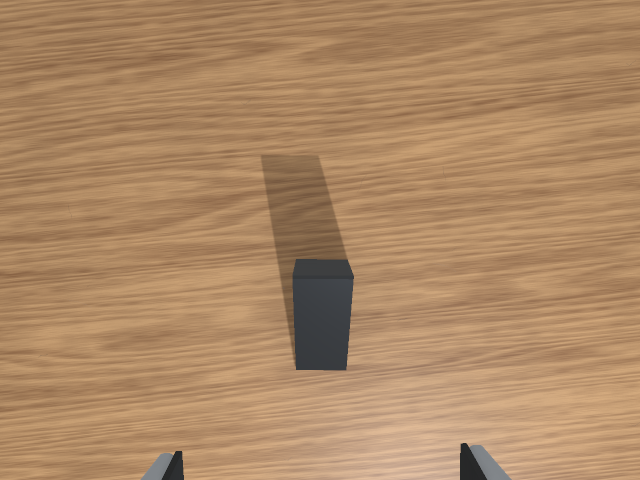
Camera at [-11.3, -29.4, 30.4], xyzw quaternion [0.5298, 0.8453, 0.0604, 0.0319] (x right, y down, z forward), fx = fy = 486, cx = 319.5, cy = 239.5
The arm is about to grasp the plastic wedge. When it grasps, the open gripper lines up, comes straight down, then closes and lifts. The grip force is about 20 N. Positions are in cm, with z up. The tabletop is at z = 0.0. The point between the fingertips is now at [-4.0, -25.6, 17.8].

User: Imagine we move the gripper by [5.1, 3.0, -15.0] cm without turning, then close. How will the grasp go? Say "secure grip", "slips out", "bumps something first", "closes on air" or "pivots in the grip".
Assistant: closes on air

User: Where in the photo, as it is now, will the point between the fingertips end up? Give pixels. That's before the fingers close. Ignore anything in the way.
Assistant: [326, 410]

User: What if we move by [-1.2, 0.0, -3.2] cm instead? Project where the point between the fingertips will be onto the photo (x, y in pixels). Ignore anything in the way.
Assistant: [336, 387]

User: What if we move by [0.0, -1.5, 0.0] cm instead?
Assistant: [273, 451]

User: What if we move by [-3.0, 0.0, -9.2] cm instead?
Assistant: [348, 295]

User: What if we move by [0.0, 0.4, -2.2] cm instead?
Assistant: [332, 436]
